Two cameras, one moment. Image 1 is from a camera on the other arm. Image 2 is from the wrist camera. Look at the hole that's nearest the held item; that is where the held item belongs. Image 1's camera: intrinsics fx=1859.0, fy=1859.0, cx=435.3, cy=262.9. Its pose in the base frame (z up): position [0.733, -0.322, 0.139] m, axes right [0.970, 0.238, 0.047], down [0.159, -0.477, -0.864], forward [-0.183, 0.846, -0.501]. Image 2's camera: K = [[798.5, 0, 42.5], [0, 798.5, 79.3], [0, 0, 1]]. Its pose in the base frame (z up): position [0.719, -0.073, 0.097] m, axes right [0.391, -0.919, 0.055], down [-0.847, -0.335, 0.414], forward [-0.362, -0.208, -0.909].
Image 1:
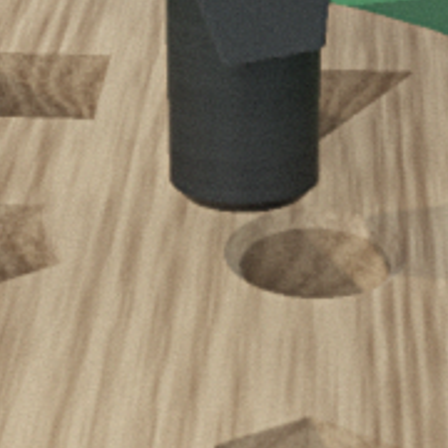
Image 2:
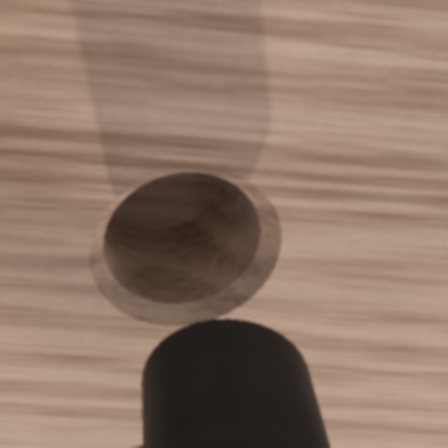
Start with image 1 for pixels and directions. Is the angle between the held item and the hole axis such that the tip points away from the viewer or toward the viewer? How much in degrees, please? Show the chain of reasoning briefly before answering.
If it were straight, the held item would be seen about 62° from end-on
It's seen about 71° from end-on
Its rear end leans 71 - 62 = 9° away from the viewer, so its tip points toward the viewer
=> 9° toward
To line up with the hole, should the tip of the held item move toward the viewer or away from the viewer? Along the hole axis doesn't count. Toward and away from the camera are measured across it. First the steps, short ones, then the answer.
Image 1: tip at x=244, y=192, hole at x=315, y=251
Image 2: tip at x=223, y=371, hole at x=185, y=250
Let g be the gap along the axis, d the offset away from image 1's camera, and s the offset to the right in image 1
s ≈ -9.2 mm
In image 1 it looks 7.4 mm out along the axis: 0.87 g + 0.5 d + 0.01 s = 7.4
In image 2 it looks -0.6 mm across the axis (right is positive): -0.9 d + 0.43 s = -0.6
Solving: g = 10.8 mm, d = -3.7 mm
=> Away
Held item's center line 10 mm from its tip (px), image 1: x=244, y=117
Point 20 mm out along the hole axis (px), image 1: x=317, y=115
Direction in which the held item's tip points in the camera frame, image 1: [-0.03, 0.93, 0.37]
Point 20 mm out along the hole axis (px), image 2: x=228, y=370
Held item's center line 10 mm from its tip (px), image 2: x=233, y=441
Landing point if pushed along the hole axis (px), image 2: x=201, y=309
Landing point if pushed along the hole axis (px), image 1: x=245, y=265
